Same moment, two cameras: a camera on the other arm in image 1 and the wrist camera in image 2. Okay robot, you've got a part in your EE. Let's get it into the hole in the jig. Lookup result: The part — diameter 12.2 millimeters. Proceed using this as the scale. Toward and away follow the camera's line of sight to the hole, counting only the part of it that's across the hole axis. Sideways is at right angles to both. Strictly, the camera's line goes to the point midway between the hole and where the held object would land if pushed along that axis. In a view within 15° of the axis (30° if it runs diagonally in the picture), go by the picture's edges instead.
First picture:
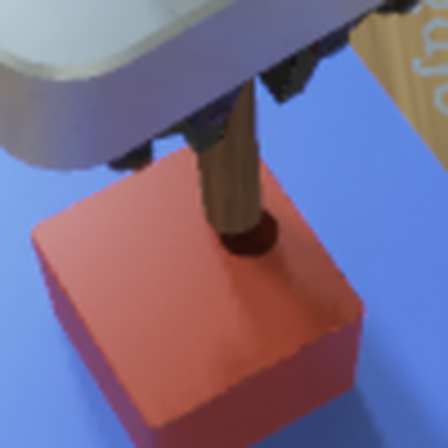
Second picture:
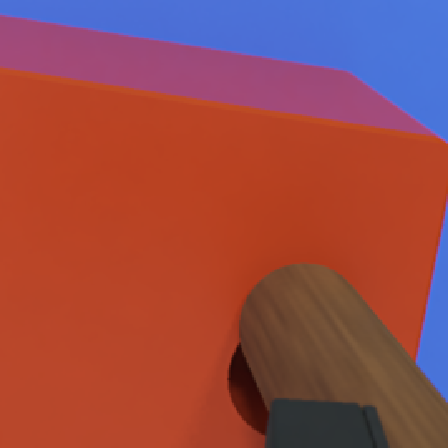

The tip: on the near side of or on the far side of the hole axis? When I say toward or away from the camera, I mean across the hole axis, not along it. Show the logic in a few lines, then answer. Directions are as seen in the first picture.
The first picture: tip at (232, 208), hole at (248, 231)
The second picture: tip at (302, 327), hole at (293, 377)
Let g be the gap along the axis, d the offset away from the first picture's camera, and s the offset to the right in the first picture
s ≈ -3.0 mm
In the first picture it looks 4.7 mm out along the axis: 0.48 g + 0.88 d + 0.01 s = 4.7
In the second picture it looks -3.8 mm out along the axis: 0.42 g - 0.42 d + 0.8 s = -3.8
Solving: g = 1.3 mm, d = 4.7 mm
Final answer: far side
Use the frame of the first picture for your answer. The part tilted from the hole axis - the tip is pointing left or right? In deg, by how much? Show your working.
Tip at (232, 208)
20 mm back along its center line: (228, 155)
If it were straight, that would be at (230, 159)
The difference has a component of 2.6 px left
At about 5.15 px/mm, that's 2.6 / 5.15 = 0.5 mm
Its back end leans asin(0.5 / 20) = 1° that way, so its tip points right
Final answer: right, 1°
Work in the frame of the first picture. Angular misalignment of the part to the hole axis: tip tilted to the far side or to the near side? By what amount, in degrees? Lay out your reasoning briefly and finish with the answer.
If it were straight, the part would be seen about 29° from end-on
It's seen about 32° from end-on
Its back end leans 32 - 29 = 3° to the far side, so its tip points to the near side
Final answer: near side, 3°
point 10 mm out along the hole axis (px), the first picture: (247, 207)
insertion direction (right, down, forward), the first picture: [-0.02, 0.26, 0.97]
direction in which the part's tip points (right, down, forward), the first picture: [0.00, 0.30, 0.95]
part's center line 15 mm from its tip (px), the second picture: (338, 385)
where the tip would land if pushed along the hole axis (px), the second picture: (300, 321)
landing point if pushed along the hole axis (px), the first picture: (233, 212)
